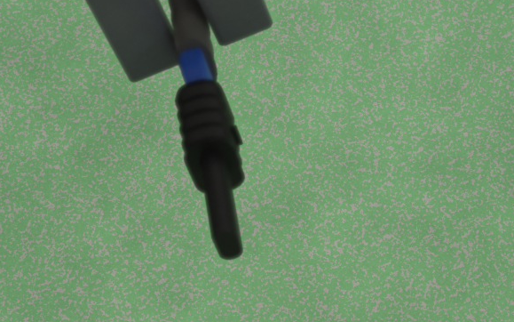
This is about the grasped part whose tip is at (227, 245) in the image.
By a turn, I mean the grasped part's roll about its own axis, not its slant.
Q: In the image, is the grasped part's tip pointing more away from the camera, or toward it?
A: toward

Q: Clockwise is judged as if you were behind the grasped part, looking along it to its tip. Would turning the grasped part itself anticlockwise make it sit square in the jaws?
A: no
